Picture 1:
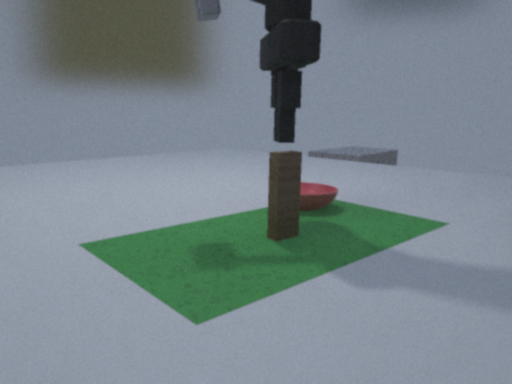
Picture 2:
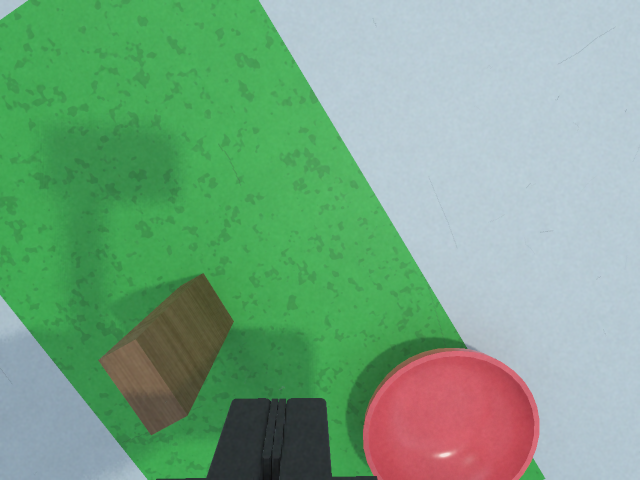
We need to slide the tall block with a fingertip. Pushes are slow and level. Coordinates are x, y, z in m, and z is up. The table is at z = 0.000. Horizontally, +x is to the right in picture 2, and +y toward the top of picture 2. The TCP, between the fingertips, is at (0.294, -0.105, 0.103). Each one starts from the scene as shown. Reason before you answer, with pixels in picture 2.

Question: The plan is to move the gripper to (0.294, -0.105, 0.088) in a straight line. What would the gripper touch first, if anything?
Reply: Path of the gripper's tip: (279, 422) to (281, 398)
Height above the table: 0.103 m to 0.088 m
Nothing is in the way.
Answer: Nothing

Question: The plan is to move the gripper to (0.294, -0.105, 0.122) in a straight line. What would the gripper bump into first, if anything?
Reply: Path of the gripper's tip: (279, 422) to (274, 459)
Height above the table: 0.103 m to 0.122 m
Nothing is in the way.
Answer: Nothing
